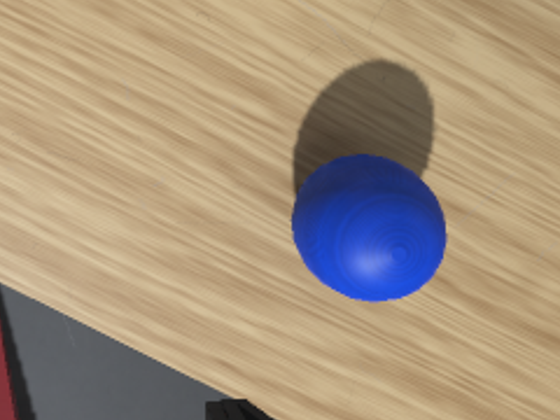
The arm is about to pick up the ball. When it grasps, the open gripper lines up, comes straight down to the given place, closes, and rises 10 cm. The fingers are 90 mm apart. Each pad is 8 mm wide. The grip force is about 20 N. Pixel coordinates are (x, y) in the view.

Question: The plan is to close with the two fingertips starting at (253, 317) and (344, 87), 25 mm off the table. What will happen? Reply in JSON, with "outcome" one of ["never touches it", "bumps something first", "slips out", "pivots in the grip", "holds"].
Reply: {"outcome": "slips out"}
